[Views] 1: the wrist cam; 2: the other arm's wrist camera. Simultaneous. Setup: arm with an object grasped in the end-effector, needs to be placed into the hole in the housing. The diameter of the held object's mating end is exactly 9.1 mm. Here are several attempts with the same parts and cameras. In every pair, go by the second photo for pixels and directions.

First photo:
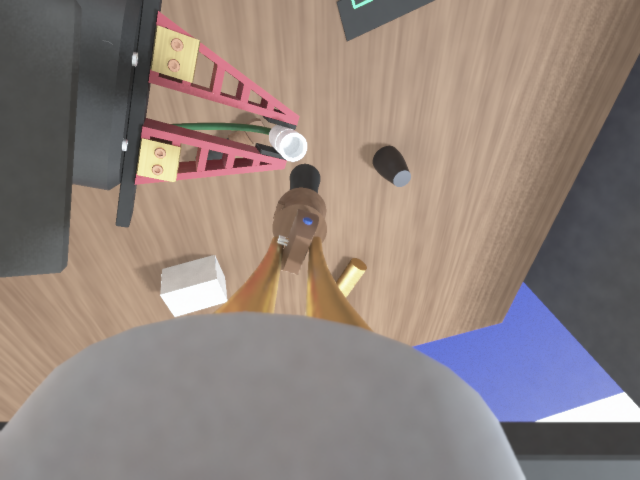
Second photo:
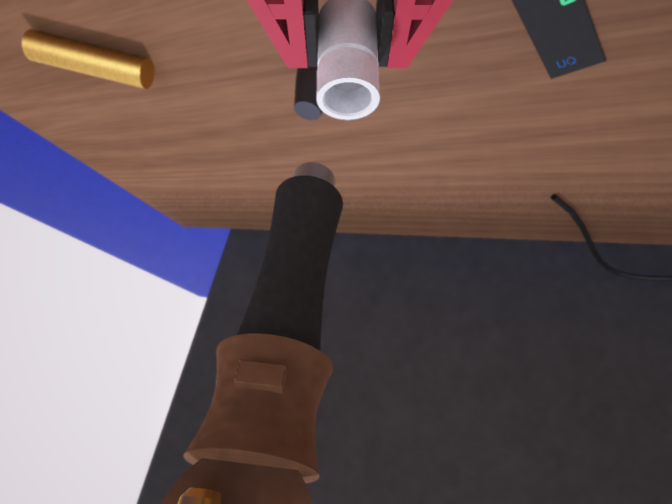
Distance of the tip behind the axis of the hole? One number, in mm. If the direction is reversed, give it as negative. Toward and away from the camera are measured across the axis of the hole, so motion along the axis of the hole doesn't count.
3
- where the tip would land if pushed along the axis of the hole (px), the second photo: (315, 107)

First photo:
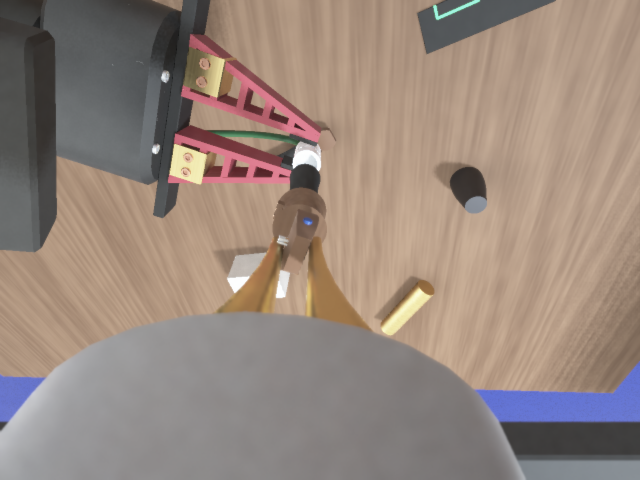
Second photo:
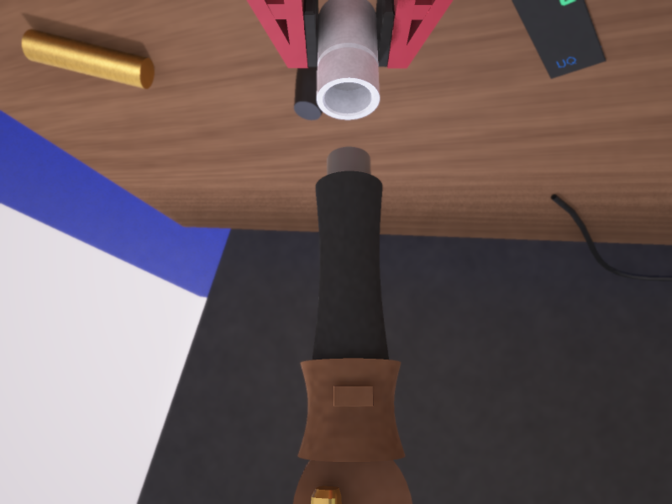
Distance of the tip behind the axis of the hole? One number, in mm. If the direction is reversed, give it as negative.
0
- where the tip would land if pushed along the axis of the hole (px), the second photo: (348, 100)

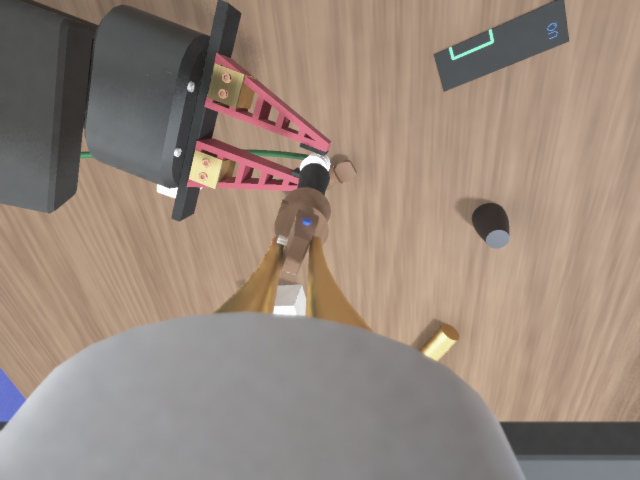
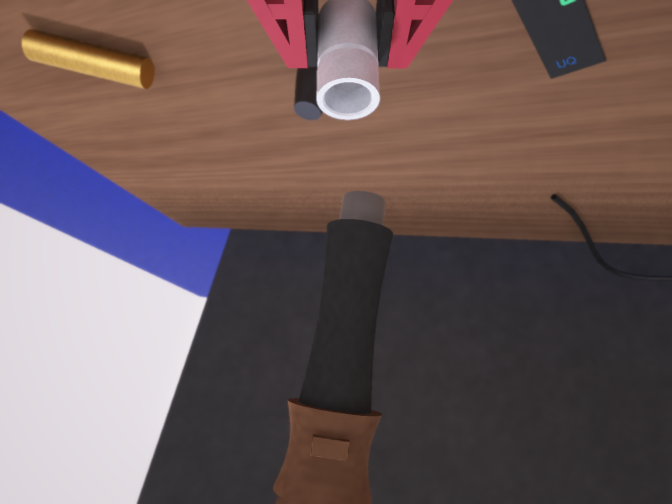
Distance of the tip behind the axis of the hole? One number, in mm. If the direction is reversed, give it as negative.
3
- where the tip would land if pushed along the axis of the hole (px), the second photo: (362, 109)

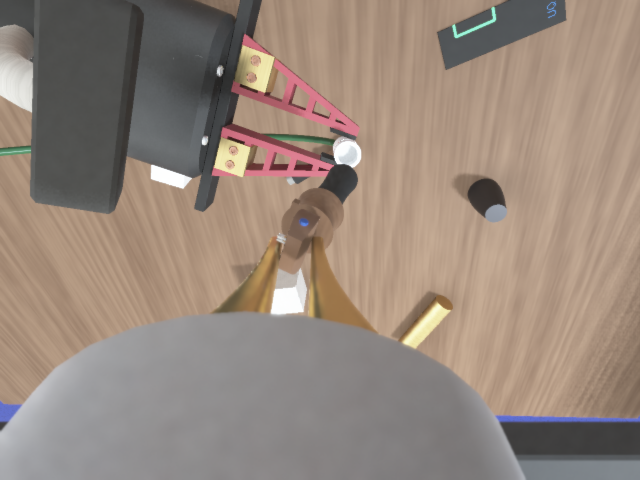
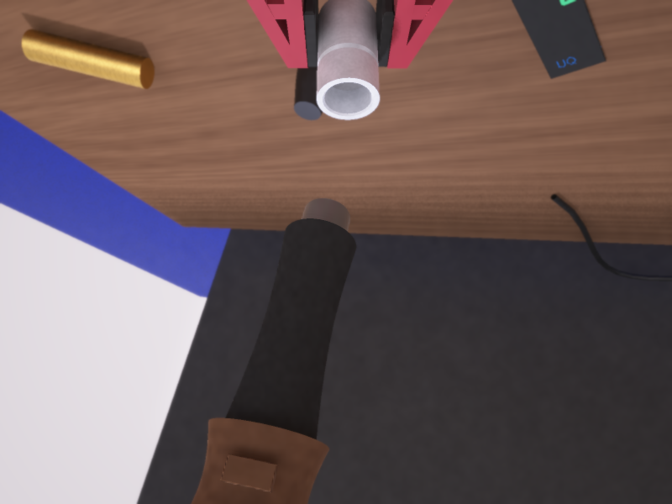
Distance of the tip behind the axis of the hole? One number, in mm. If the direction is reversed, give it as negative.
-1
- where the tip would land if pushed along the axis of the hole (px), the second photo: (328, 95)

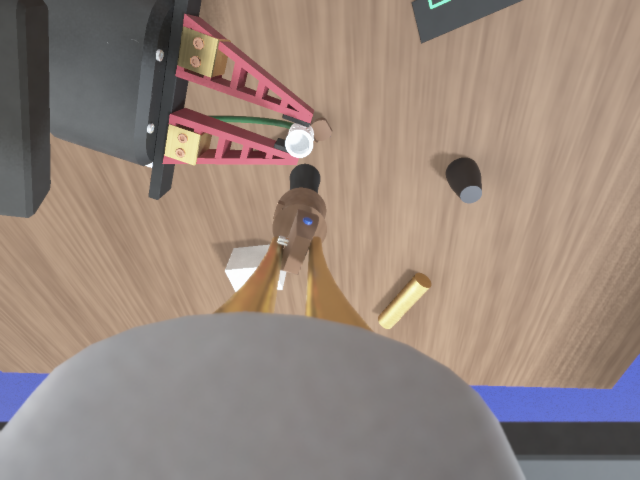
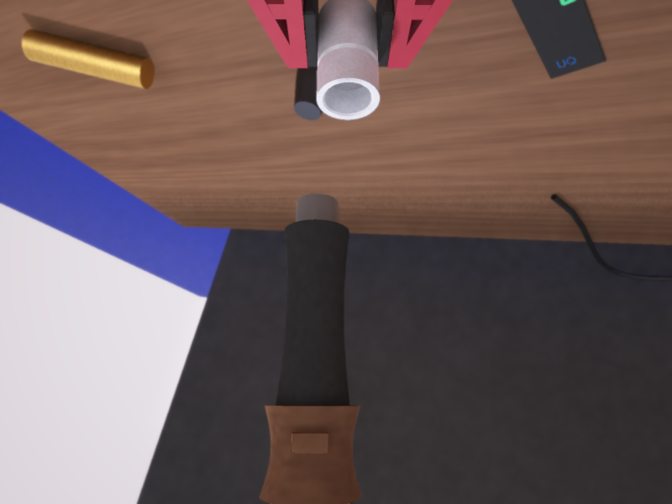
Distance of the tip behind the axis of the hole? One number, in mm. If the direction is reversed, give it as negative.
6
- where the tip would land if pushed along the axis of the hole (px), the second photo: (319, 118)
